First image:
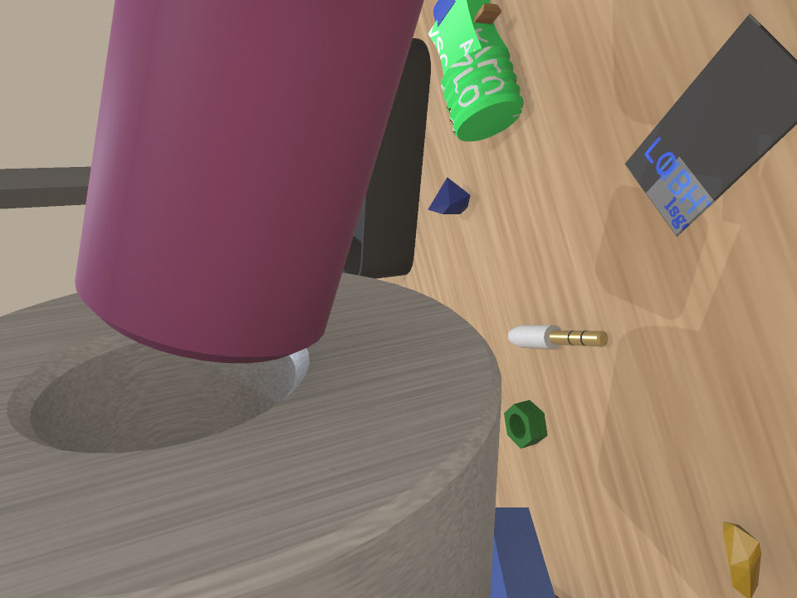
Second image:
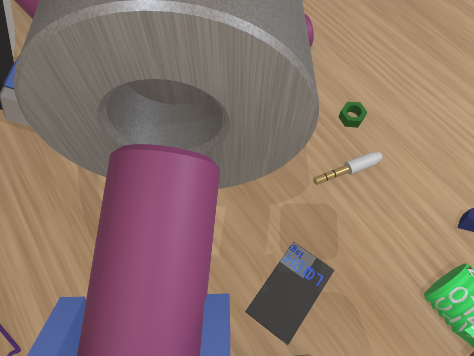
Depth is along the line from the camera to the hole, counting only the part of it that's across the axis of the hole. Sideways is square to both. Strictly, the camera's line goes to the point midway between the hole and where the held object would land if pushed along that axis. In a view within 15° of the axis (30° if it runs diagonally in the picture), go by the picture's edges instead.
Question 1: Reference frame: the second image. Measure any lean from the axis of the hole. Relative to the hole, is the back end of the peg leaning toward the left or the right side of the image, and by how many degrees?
Toward the left side, 3 degrees
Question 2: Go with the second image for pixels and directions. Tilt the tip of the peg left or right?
Left
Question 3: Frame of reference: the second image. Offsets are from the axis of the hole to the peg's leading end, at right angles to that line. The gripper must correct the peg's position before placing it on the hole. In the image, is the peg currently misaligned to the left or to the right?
To the right
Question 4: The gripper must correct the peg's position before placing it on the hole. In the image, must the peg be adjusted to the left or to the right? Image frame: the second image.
To the left
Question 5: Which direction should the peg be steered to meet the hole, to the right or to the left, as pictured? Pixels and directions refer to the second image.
It should be steered to the left.
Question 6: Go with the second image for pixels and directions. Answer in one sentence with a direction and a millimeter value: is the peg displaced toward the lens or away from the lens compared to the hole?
It is displaced 5.7 mm away from the lens.
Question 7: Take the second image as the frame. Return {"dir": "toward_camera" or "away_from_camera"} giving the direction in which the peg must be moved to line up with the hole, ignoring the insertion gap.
{"dir": "toward_camera"}
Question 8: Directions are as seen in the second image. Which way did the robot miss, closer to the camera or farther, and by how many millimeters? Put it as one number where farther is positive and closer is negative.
+5.7 mm
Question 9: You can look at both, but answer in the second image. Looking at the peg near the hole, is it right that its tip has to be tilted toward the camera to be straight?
No
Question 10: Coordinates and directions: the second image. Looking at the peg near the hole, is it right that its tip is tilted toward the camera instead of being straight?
Yes
